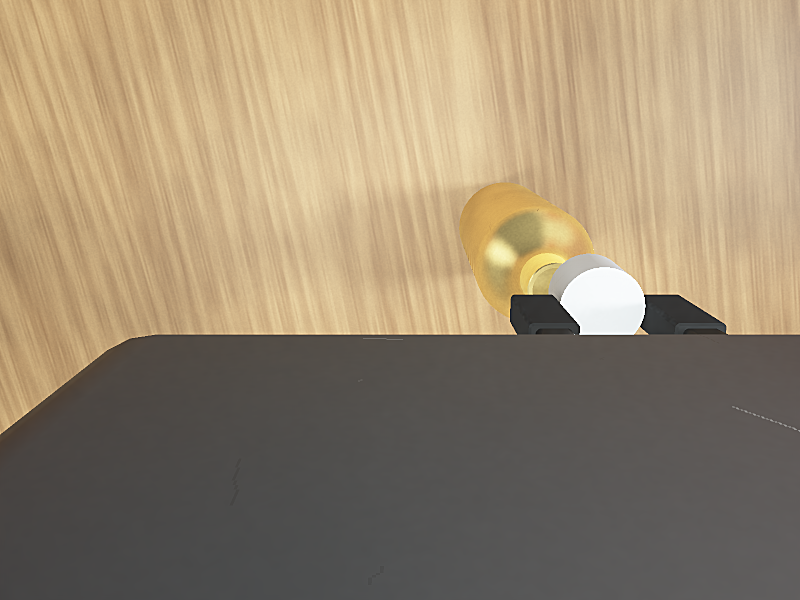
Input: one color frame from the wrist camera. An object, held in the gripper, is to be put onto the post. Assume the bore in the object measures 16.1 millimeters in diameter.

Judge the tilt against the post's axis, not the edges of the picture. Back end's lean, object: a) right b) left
b
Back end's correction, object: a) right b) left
a
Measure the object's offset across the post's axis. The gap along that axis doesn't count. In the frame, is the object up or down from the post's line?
It's up from the line in the frame.
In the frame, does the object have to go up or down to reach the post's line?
It has to go down in the frame.
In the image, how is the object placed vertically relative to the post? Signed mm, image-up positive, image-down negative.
+2.1 mm
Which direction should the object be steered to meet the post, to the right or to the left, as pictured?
It should be steered to the left.
